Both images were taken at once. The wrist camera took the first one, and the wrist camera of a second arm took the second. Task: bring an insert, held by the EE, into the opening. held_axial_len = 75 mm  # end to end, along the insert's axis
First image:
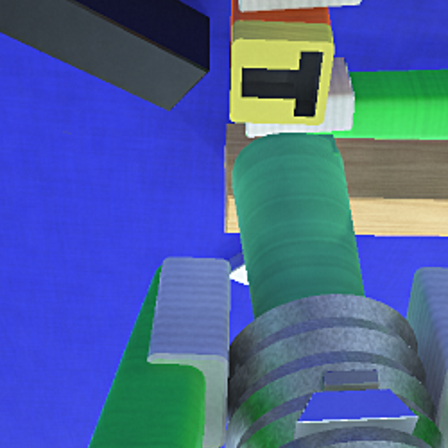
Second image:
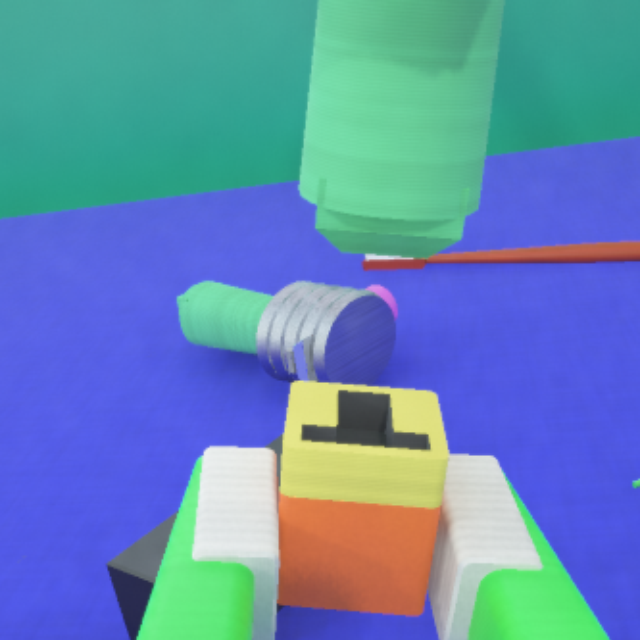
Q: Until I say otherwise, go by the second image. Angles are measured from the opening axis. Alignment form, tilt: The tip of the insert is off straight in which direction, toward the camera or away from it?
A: The tip is off straight by 3° away from the camera.
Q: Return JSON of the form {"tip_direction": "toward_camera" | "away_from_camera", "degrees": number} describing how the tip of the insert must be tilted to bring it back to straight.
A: {"tip_direction": "toward_camera", "degrees": 3}
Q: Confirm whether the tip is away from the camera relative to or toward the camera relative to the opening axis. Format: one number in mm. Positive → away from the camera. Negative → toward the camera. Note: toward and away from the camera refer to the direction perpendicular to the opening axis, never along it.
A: 0.3
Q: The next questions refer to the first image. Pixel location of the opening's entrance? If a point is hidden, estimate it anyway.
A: (280, 84)
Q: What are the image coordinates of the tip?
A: (283, 156)
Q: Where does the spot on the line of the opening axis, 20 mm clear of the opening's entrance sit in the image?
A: (284, 145)
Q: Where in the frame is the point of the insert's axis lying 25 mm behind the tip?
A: (299, 252)
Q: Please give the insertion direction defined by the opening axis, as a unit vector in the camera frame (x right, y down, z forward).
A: [-0.03, -0.75, 0.66]
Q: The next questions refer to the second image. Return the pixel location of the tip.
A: (382, 242)
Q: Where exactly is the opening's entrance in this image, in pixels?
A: (364, 417)
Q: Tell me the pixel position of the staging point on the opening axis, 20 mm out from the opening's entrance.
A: (381, 267)
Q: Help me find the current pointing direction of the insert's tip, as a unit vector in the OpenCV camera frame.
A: [-0.06, 0.84, 0.53]
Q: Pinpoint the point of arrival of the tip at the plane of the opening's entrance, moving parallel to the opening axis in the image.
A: (363, 415)
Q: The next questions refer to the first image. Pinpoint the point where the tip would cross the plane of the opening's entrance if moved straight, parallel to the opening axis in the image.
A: (278, 84)
